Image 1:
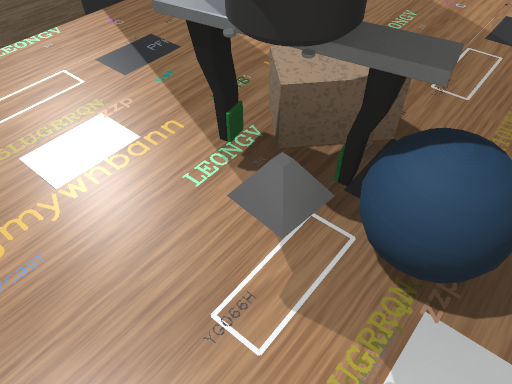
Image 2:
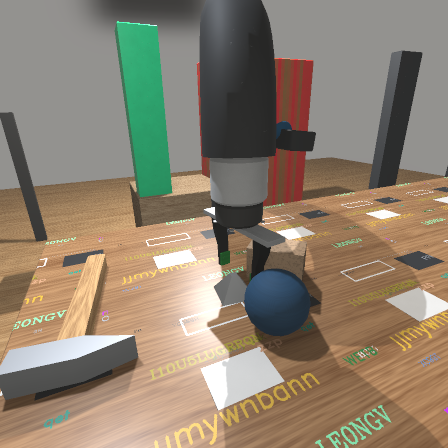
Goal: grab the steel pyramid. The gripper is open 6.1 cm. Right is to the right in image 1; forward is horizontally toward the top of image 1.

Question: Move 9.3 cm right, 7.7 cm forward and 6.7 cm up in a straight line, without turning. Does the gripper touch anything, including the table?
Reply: Yes.
